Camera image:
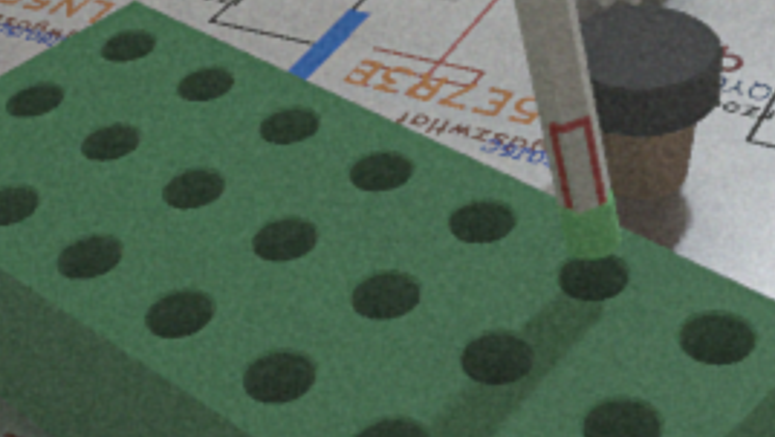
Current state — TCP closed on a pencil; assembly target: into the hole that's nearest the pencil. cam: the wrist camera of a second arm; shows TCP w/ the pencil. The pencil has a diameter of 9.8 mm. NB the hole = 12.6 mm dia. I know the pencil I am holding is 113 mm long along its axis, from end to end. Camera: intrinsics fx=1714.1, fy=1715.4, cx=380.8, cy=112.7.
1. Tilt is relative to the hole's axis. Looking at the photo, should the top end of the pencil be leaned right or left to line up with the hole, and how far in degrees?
Right, 7°
